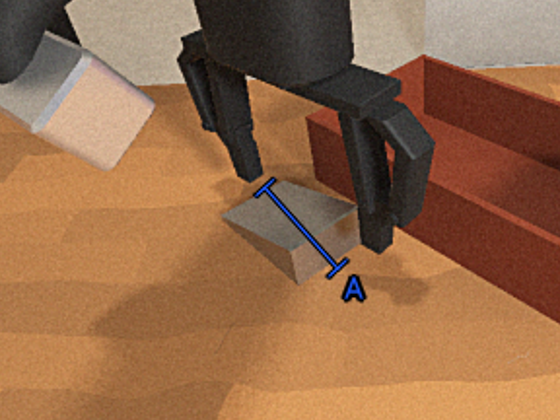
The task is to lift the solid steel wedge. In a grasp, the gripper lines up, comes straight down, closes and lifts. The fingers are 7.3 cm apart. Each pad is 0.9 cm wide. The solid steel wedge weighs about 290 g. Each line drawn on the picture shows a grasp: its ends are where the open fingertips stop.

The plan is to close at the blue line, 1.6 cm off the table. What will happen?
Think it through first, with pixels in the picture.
Open fingertips: (264, 187) and (337, 268)
Way in: clear.
The fingers overlap it by 0.6 cm from their tips.
They meet a corner or a slope.
That's too steep for friction to hold.
Answer: It slips out of the fingers as they lift.
